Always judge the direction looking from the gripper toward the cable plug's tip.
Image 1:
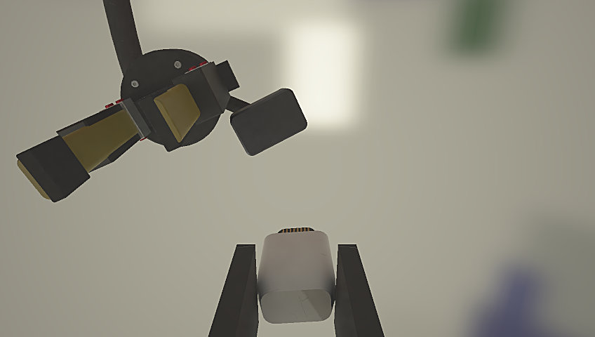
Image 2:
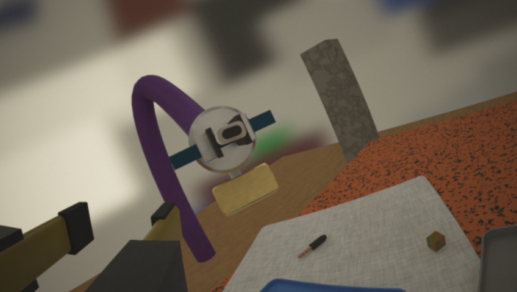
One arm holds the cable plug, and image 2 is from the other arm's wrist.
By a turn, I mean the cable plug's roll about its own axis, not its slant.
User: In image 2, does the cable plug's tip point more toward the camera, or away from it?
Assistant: Toward
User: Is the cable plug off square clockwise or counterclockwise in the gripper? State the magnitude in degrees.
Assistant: Counterclockwise, 4°
